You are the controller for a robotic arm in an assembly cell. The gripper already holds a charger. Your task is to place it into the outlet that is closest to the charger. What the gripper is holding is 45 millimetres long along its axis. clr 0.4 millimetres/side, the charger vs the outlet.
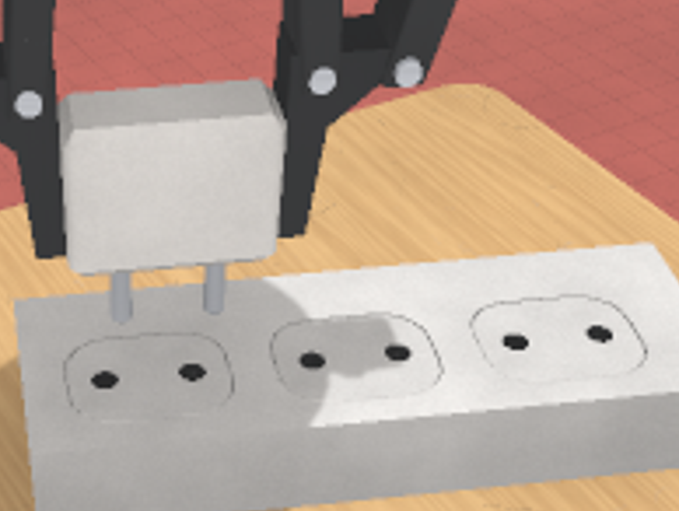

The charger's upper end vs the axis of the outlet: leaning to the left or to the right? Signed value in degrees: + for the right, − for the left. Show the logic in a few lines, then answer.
Tip at [167, 313]
30 mm back along its center line: [168, 180]
If it were straight, that would be at [168, 180]
The difference has a component of 0.0 px to the right
At about 5.36 px/mm, that's 0.0 / 5.36 = 0.0 mm
Its upper end leans asin(0.0 / 30) = 0° that way
=> 0
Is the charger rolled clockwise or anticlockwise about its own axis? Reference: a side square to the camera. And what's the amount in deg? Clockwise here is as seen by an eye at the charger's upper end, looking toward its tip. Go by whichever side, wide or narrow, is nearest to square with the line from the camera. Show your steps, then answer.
Across its tip, its midline runs from [111, 319] to [223, 308]
Square to the camera, that would run from [111, 313] to [224, 313]
So it's rolled about 8° anticlockwise
=> anticlockwise, 8°
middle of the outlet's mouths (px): [148, 376]
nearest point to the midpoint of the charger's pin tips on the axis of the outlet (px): [148, 312]
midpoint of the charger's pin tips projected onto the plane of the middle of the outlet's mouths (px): [167, 377]
